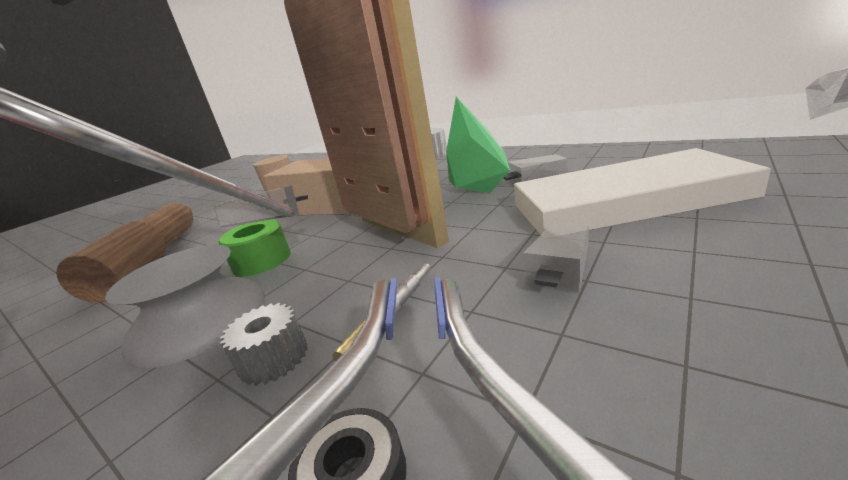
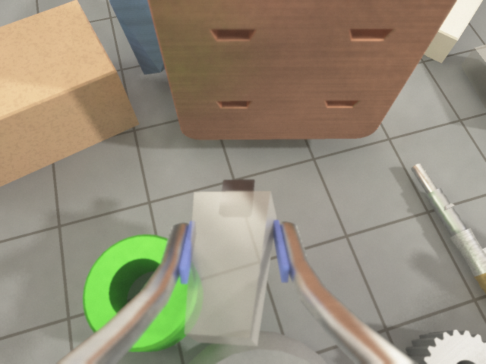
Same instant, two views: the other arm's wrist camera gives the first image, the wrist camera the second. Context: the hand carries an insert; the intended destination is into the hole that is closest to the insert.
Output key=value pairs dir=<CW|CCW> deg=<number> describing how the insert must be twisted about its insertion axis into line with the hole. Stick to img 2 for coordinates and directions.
dir=CW deg=11
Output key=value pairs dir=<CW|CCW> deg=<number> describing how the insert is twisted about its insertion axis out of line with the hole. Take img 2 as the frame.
dir=CCW deg=11
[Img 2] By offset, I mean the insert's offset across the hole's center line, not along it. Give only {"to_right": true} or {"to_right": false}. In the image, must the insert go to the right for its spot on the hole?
{"to_right": false}
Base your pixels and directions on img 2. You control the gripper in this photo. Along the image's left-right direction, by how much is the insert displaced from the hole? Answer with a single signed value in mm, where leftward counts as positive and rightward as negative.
-1.3 mm
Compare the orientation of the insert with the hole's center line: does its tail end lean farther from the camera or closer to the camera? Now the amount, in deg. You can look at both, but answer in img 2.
7° closer
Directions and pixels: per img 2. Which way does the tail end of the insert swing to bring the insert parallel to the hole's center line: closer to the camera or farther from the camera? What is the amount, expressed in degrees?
7° farther
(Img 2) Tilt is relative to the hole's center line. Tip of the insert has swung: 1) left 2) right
2
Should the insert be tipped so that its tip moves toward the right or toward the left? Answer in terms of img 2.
Its tip should move toward the left.
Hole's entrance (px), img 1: (349, 181)
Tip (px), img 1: (306, 197)
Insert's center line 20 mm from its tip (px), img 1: (264, 206)
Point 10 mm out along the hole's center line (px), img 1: (333, 187)
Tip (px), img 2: (239, 181)
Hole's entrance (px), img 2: (234, 104)
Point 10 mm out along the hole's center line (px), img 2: (234, 133)
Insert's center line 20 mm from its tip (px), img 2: (231, 251)
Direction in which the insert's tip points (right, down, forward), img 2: [0.09, -0.85, 0.52]
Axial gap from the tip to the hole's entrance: 25.8 mm
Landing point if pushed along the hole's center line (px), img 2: (238, 103)
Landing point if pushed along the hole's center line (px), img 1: (350, 180)
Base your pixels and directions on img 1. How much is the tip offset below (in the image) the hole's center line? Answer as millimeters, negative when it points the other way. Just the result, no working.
-0.4
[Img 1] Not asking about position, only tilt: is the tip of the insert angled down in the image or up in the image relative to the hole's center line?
Down
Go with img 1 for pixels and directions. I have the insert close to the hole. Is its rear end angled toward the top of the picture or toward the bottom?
Top
